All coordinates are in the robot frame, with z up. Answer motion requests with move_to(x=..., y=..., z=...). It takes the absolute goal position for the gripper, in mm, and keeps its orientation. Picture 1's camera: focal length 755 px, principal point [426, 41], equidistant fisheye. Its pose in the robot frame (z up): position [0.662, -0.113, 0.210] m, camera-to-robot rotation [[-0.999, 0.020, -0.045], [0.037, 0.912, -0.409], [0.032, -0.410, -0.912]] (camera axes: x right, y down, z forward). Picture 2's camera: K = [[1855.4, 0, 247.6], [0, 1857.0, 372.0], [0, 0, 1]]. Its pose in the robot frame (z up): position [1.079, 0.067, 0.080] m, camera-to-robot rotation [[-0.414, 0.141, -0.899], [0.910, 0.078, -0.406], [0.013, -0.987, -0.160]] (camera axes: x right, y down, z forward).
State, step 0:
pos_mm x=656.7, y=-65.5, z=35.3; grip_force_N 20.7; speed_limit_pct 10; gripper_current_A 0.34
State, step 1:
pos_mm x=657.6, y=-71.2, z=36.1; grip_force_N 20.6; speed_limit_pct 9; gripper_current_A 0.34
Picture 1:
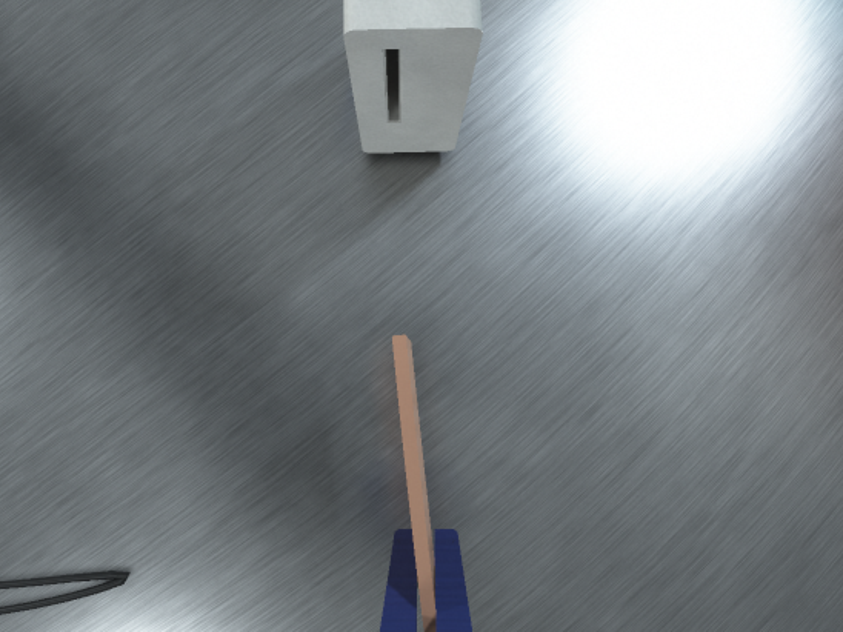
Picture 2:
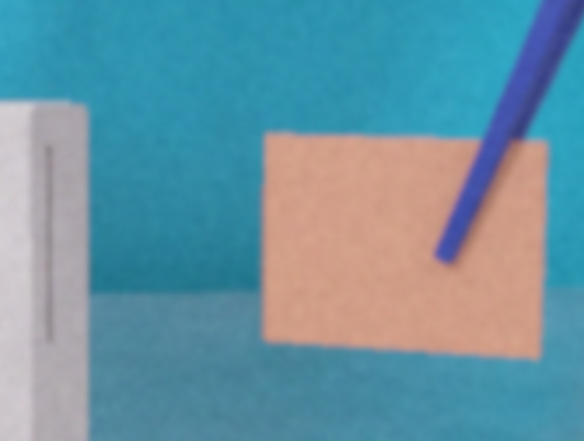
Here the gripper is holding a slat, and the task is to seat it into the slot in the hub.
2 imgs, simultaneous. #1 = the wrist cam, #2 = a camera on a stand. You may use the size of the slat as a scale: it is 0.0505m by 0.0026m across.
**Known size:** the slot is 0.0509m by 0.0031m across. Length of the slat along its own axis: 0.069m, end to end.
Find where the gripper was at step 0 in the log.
x=656.7, y=-65.5, z=35.3
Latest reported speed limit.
9%
